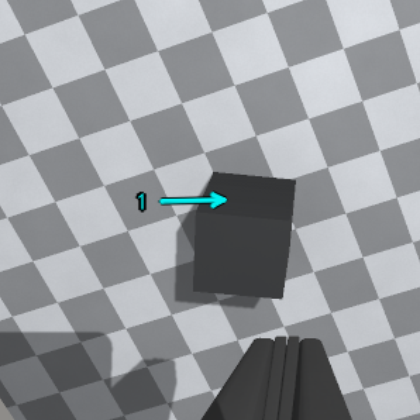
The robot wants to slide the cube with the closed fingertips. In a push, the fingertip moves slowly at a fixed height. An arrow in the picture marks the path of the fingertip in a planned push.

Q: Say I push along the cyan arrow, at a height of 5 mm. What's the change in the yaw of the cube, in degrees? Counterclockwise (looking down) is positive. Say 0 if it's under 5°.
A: -10
